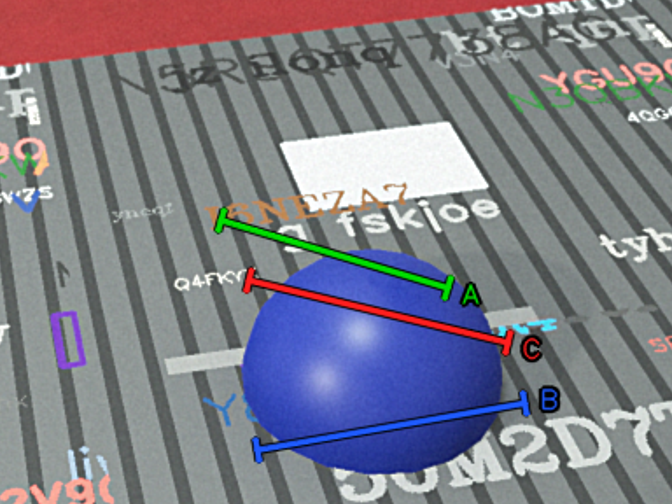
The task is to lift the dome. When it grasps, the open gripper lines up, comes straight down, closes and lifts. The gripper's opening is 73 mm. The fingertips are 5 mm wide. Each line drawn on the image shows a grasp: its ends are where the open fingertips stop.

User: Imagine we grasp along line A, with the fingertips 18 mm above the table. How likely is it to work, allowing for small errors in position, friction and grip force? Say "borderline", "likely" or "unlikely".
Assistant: unlikely
